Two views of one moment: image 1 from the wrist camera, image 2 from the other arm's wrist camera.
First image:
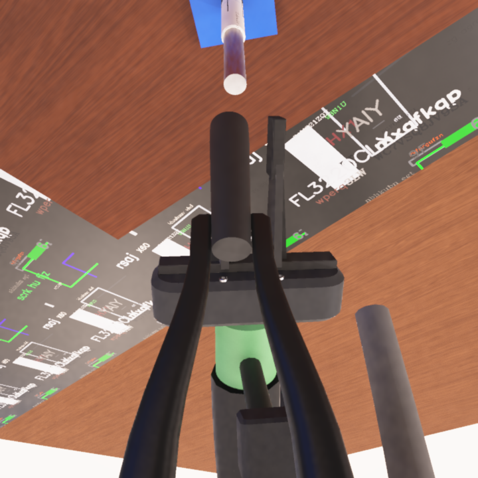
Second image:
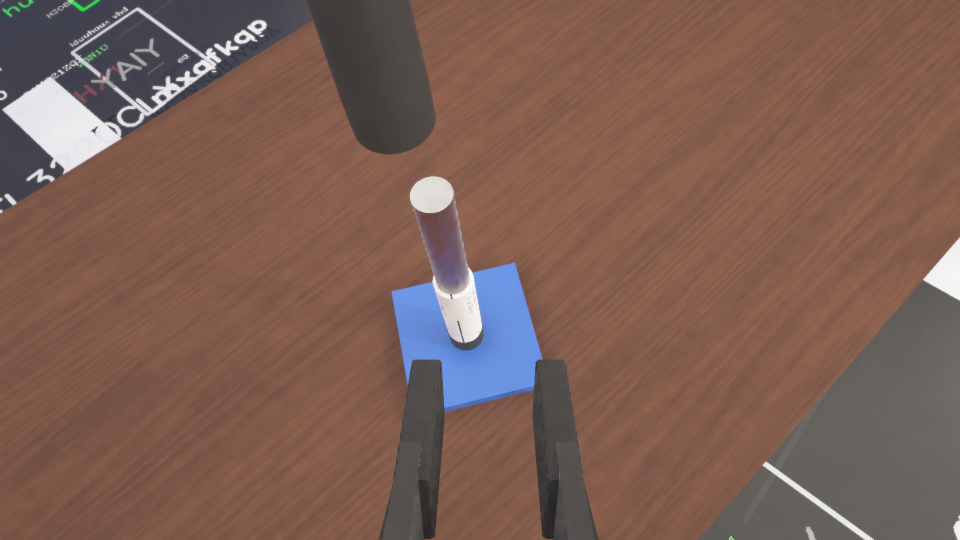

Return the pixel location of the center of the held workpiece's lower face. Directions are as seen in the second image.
(394, 121)
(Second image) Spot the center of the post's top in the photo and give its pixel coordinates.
(431, 194)
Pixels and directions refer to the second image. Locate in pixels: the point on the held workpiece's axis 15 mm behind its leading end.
(376, 60)
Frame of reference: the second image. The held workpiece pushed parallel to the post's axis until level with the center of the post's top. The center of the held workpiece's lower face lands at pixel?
(418, 204)
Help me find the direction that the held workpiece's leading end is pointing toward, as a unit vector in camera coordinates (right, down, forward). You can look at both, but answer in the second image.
[0.06, 0.46, 0.89]
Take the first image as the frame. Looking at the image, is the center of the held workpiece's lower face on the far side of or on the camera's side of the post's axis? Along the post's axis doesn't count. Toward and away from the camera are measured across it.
Far side
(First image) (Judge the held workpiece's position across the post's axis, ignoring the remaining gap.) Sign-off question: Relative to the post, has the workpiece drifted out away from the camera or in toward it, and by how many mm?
Out away from the camera, 2.4 mm
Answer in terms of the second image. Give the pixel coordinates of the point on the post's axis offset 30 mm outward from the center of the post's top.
(408, 103)
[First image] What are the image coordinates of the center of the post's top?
(235, 84)
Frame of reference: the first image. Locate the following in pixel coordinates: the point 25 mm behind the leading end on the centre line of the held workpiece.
(230, 168)
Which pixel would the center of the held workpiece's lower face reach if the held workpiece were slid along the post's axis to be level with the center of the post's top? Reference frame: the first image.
(228, 89)
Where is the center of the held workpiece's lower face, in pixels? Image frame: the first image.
(229, 127)
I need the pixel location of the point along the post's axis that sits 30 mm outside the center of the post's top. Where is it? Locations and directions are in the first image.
(236, 125)
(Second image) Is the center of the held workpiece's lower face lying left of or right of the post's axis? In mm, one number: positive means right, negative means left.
-3.4
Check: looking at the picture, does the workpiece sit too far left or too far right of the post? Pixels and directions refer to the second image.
Too far left
